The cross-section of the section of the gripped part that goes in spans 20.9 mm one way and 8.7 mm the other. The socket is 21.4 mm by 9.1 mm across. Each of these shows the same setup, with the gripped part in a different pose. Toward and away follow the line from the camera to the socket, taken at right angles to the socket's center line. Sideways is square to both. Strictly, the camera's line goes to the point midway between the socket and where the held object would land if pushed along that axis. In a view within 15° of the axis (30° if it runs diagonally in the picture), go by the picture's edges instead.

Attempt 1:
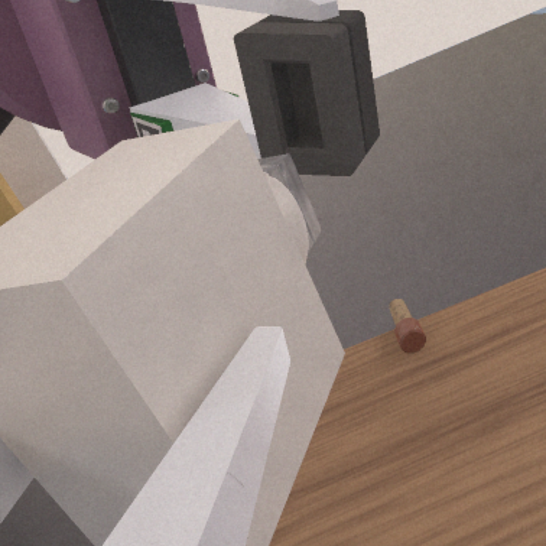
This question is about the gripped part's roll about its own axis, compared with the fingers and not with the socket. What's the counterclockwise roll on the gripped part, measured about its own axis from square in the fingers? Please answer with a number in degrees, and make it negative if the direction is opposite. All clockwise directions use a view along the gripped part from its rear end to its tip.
11
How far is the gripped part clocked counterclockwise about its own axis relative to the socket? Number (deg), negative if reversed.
11
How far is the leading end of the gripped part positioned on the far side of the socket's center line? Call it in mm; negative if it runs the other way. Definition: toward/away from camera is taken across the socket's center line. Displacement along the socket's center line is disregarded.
13
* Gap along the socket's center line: 10 mm

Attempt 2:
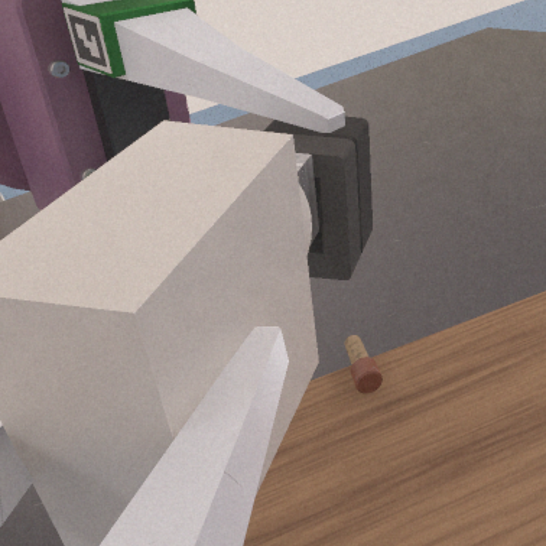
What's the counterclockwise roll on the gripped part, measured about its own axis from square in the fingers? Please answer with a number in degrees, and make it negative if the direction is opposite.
-5
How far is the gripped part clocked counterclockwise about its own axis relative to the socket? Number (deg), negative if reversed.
0
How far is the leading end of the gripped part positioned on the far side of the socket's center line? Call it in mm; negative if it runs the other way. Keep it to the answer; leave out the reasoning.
-7
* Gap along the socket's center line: 1 mm

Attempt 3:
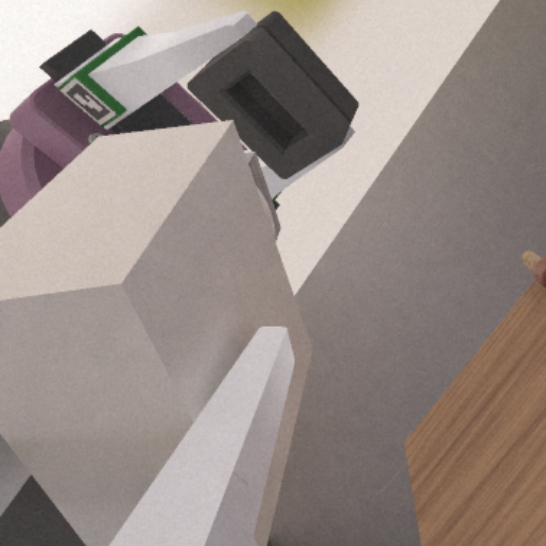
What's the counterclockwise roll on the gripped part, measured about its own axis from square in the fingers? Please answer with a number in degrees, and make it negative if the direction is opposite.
4
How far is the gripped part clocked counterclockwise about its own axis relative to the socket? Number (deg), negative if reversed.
-28
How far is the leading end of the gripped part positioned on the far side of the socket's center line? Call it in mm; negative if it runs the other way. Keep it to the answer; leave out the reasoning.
3
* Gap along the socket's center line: 27 mm
